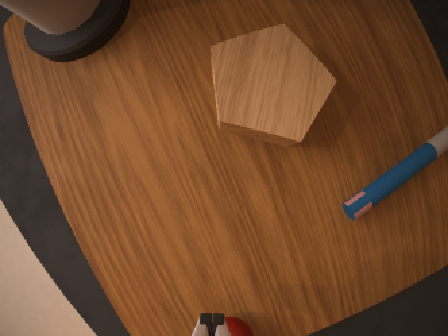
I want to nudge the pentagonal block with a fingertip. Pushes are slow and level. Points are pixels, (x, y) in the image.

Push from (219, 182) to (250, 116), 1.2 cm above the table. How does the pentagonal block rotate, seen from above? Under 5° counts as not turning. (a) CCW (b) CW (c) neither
c
